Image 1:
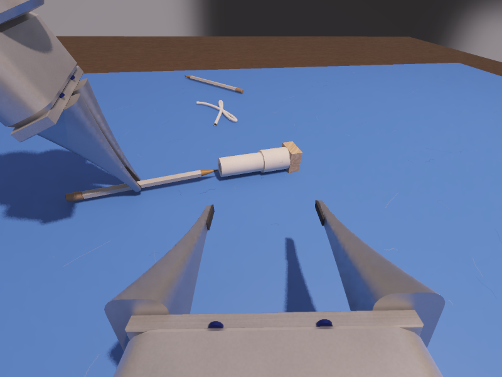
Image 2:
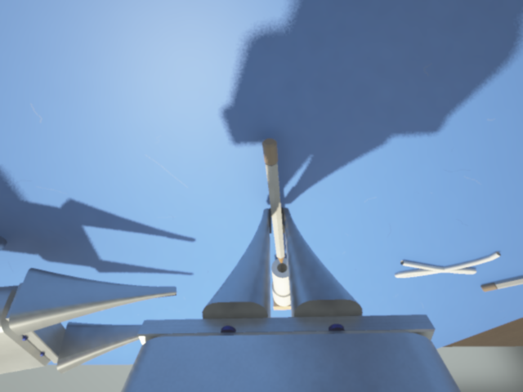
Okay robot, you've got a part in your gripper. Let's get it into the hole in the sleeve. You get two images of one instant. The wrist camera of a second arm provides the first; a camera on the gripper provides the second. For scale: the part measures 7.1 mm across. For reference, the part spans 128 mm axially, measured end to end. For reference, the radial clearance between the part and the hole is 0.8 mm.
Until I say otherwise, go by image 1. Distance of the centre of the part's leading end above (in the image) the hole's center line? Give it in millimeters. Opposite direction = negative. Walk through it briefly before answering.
Leading end at [217, 170], hole at [219, 167]
Gap along the axis ≈ 2.2 mm
Pushed straight in, it lands at [219, 169]
Its miss has a component of 2.2 px toward the bottom of the picture
Scale that way ≈ 1.05 px/mm
Offset = 2.2 / 1.05 = 2.1 mm
Answer: -2.1
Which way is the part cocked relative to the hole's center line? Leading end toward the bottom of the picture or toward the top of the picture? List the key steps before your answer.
Leading end at [217, 170]
50 mm back along its center line: [163, 180]
If it were straight, that would be at [163, 178]
The difference has a component of 1.9 px toward the bottom of the picture
At about 1.11 px/mm, that's 1.9 / 1.11 = 1.7 mm
Its back end leans asin(1.7 / 50) = 2° that way, so its leading end points toward the top of the picture
Answer: Up
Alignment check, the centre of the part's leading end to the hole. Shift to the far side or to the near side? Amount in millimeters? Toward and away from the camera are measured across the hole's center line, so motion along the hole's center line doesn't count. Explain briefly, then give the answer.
Image 1: leading end at [217, 170], hole at [219, 167]
Image 2: leading end at [281, 264], hole at [282, 267]
Let g be the gap along the axis, d the offset away from image 1's camera, and s the offset downward in image 1
s ≈ 2.1 mm
In image 1 it looks 2.4 mm out along the axis: 0.98 g + 0.17 d = 2.4
In image 2 it looks -0.4 mm across the axis (right is positive): 0.81 d - 0.59 s = -0.4
Solving: g = 2.3 mm, d = 1.0 mm
Answer: 1.0 mm to the near side
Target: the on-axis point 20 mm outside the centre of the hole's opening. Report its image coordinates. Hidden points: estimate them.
[198, 170]
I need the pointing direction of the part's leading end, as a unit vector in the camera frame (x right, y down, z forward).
[0.94, -0.20, 0.26]
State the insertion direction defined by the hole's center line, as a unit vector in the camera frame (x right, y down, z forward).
[0.95, -0.17, 0.27]
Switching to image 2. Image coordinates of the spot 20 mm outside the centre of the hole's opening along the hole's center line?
[281, 257]
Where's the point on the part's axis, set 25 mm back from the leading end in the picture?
[280, 249]
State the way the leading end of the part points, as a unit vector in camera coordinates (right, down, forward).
[0.10, 0.66, 0.75]
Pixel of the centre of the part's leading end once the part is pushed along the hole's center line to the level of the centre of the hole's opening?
[281, 265]
